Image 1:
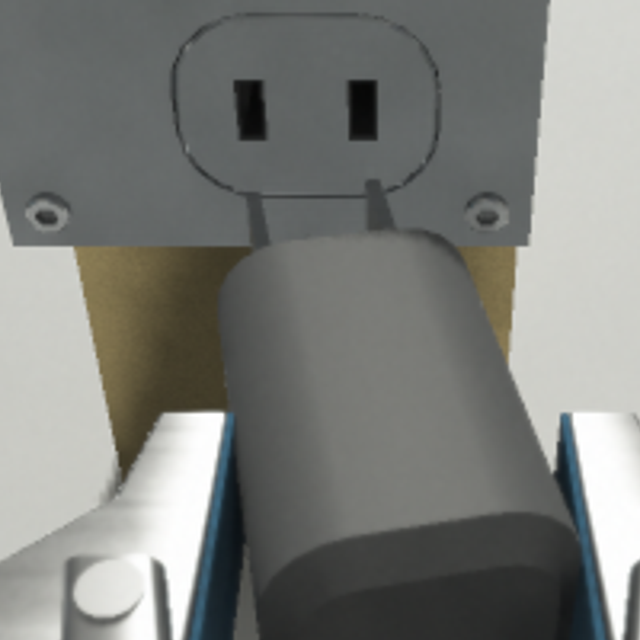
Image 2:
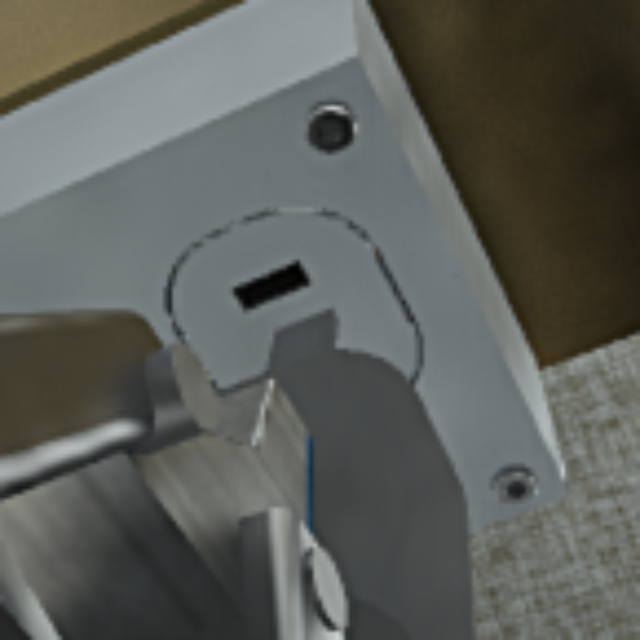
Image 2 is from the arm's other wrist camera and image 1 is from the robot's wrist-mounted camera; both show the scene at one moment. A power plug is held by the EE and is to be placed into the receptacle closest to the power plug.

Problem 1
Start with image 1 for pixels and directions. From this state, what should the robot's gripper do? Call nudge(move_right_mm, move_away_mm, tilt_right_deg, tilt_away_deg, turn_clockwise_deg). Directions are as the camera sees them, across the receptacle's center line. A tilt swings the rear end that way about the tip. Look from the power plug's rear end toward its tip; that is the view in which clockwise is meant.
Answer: nudge(-1.9, -4.4, -11, 2, 0)

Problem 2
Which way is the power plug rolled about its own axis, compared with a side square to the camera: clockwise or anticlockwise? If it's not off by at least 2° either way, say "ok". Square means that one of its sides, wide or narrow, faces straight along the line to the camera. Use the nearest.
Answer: clockwise
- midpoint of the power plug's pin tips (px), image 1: [313, 208]
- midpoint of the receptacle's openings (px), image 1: [306, 111]
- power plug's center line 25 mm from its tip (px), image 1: [353, 362]
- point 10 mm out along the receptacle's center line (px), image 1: [301, 159]
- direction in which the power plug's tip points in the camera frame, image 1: [-0.20, -0.59, 0.79]
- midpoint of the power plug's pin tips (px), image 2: [334, 376]
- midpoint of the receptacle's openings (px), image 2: [297, 329]
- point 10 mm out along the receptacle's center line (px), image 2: [298, 385]
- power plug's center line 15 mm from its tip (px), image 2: [324, 450]
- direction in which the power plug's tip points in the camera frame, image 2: [0.08, -0.43, 0.90]
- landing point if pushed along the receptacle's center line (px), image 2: [329, 305]
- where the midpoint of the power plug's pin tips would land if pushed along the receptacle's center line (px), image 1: [320, 145]
